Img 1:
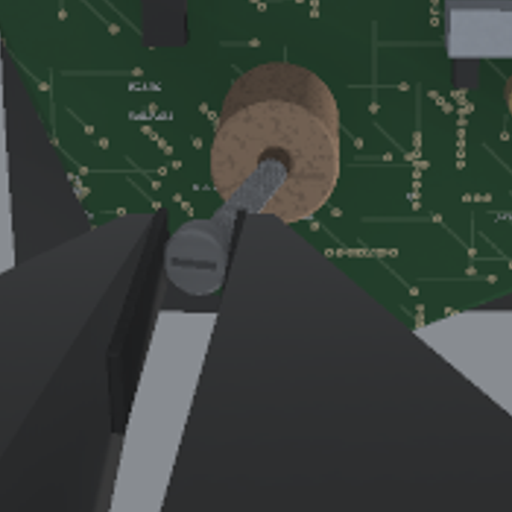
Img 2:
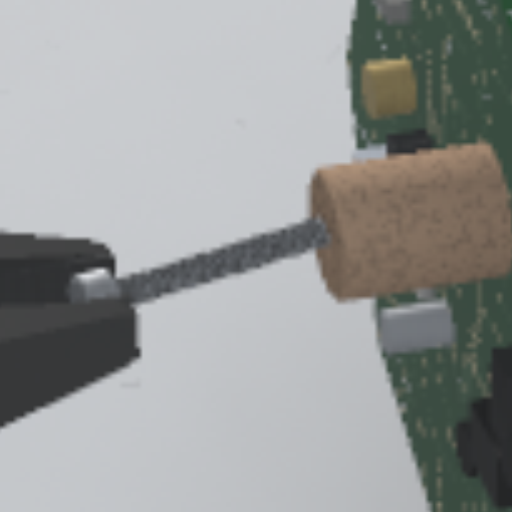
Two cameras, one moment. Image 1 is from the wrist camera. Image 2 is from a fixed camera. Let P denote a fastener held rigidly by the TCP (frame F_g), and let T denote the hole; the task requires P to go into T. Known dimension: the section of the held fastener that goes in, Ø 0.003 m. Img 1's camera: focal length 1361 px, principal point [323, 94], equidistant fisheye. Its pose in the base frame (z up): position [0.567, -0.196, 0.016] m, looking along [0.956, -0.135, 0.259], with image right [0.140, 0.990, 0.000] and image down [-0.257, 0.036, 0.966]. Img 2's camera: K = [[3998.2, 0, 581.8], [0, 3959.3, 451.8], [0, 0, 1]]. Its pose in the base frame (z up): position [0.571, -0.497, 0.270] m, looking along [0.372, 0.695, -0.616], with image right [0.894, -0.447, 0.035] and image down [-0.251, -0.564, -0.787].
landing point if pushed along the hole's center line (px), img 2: [326, 231]
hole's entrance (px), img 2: [326, 235]
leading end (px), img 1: [272, 172]
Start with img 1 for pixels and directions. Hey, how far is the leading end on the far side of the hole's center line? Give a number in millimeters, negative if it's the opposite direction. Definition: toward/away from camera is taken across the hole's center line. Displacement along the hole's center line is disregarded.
0.7
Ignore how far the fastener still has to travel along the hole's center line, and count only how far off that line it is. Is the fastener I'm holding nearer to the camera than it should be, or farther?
It's farther than it should be.
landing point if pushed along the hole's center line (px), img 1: [272, 171]
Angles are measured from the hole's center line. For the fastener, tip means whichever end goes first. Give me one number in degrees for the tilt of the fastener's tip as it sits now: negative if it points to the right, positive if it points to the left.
-13°
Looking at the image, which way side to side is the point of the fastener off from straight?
Right
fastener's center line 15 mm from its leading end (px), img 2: [176, 277]
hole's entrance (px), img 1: [274, 164]
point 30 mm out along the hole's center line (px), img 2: [5, 286]
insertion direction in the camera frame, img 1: [0.00, -0.26, 0.97]
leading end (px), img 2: [322, 231]
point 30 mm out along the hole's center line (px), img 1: [261, 285]
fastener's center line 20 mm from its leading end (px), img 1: [210, 244]
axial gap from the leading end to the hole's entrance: 0.4 mm
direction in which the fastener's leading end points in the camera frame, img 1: [0.22, -0.25, 0.94]
